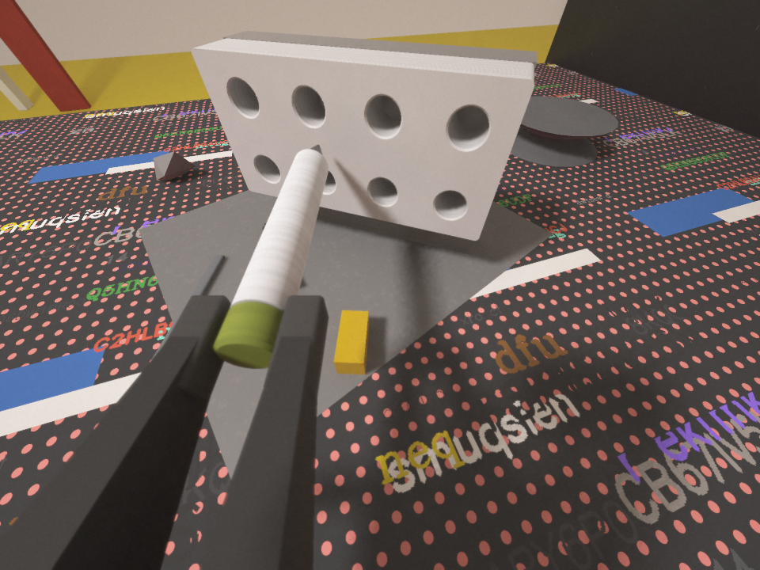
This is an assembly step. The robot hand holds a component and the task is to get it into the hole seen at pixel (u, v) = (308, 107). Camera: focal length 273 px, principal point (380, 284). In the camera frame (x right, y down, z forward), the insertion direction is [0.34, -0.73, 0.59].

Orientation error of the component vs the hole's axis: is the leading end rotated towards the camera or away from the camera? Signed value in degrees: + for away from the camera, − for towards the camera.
17

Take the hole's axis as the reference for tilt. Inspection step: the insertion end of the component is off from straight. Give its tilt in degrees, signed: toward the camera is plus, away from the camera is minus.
-17°

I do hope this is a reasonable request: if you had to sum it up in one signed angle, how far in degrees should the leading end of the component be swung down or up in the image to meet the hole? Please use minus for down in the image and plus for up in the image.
-10°

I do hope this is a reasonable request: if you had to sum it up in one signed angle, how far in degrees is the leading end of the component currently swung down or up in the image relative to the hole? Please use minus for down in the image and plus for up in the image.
+10°

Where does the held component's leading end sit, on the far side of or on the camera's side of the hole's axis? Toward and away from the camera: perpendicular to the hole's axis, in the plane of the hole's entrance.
far side
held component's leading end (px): (318, 146)
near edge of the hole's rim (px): (319, 97)
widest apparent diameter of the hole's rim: 42 px
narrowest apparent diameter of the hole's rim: 28 px
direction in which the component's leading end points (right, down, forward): [0.00, -0.76, 0.65]
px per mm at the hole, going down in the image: 2.4
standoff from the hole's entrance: 6.3 mm
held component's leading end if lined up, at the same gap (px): (302, 112)
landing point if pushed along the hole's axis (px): (323, 141)
